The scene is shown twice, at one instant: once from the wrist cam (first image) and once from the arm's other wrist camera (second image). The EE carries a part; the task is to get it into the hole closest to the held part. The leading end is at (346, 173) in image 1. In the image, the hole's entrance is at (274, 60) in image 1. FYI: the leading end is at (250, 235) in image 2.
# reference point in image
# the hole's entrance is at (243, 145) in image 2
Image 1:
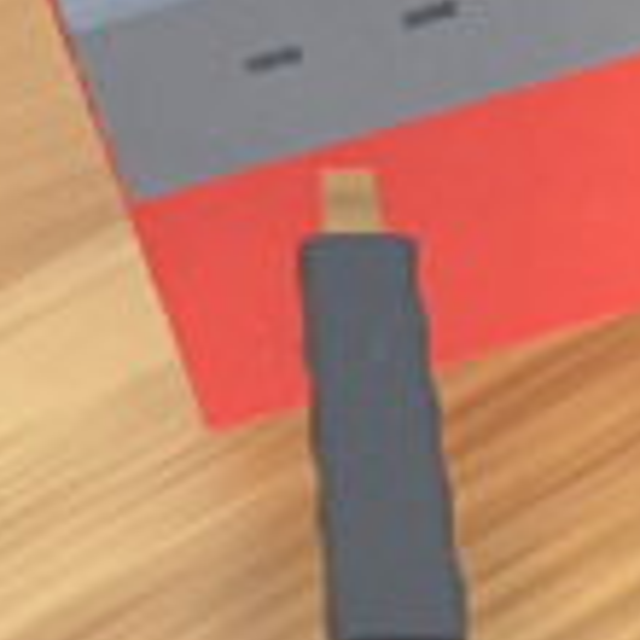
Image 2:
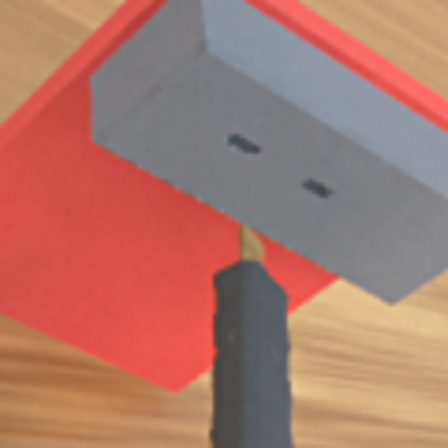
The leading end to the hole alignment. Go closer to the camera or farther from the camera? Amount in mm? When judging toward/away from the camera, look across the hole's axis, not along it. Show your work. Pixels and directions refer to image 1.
Image 1: leading end at (346, 173), hole at (274, 60)
Image 2: leading end at (250, 235), hole at (243, 145)
Let g be the gap along the axis, d the offset away from image 1's camera, and s the offset to the right in image 1
s ≈ 2.5 mm
In image 1 it looks 10.0 mm out along the axis: 0.68 g + 0.74 d - 0.01 s = 10.0
In image 2 it looks -0.6 mm across the axis (right is positive): -0.71 d + 0.7 s = -0.6
Solving: g = 11.1 mm, d = 3.3 mm
=> closer, 3.3 mm

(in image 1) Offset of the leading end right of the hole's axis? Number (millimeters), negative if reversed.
+2.5

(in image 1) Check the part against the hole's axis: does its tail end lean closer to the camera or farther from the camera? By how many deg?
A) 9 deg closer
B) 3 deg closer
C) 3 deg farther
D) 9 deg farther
B

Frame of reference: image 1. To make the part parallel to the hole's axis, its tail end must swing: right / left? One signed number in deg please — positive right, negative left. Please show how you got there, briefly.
Leading end at (346, 173)
30 mm back along its center line: (380, 482)
If it were straight, that would be at (450, 478)
The difference has a component of 67.6 px left
At about 14.96 px/mm, that's 67.6 / 14.96 = 4.5 mm
Its tail end leans asin(4.5 / 30) = 9° that way, so its leading end points right
=> +9

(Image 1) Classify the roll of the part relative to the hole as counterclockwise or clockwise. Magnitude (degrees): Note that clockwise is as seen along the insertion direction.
Unclear from this view: probably between 28 deg clockwise and 1 deg counterclockwise. A closer look or another angle would help.
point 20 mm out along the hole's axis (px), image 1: (331, 236)
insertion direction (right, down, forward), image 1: [-0.16, -0.68, 0.71]
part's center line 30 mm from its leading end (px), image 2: (252, 424)
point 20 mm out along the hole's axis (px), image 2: (259, 269)
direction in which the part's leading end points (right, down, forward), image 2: [0.09, -0.65, 0.75]
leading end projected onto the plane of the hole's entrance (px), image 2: (242, 169)
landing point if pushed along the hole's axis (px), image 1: (313, 79)
